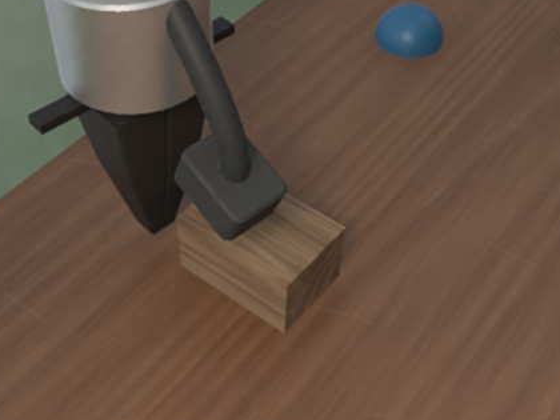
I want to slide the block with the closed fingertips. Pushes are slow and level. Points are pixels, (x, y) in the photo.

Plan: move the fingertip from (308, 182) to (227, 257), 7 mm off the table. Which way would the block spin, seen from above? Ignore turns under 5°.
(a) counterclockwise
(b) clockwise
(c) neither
a
